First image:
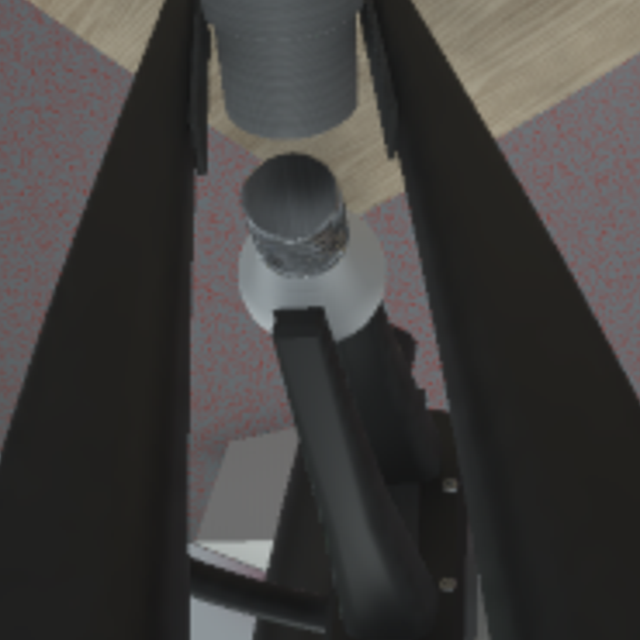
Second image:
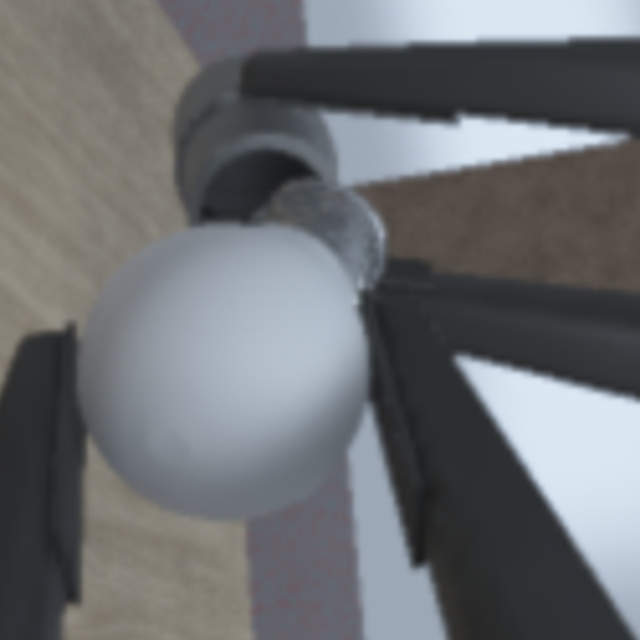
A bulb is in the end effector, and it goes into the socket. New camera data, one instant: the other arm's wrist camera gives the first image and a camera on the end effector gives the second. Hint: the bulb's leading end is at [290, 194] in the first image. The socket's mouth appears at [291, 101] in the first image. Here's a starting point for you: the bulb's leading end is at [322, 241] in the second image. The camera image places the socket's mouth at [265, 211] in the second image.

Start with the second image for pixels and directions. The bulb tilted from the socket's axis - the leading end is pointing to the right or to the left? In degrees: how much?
right, 23 deg
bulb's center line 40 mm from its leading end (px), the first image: [314, 280]
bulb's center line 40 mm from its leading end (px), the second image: [207, 394]
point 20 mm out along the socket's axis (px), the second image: [279, 266]
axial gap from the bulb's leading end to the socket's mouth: 14 mm
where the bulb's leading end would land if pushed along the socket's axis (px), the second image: [309, 203]
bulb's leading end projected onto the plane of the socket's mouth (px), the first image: [283, 122]
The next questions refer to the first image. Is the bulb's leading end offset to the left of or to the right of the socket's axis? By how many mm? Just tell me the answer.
left, 2 mm
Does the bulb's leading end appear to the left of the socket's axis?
yes
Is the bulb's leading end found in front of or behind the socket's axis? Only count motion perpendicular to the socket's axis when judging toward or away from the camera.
in front
